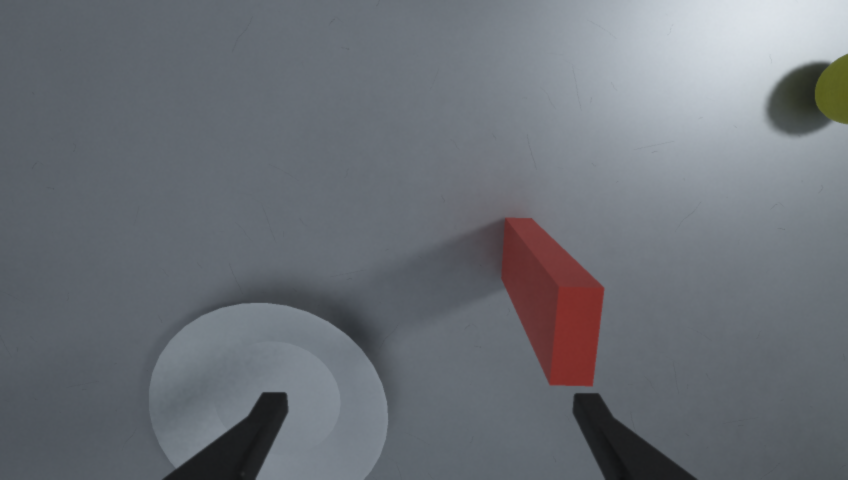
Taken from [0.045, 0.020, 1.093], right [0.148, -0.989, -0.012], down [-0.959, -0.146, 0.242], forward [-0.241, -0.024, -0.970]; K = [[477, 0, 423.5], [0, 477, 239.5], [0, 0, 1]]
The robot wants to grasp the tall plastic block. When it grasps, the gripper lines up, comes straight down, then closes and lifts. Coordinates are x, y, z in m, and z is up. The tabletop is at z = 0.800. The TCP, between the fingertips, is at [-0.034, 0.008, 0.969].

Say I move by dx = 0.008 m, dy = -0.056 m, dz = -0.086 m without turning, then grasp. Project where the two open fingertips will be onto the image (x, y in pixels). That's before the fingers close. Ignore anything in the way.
[462, 298] and [641, 299]

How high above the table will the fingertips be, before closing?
0.082 m

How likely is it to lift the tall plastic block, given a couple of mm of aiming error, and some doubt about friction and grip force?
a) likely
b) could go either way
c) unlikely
a
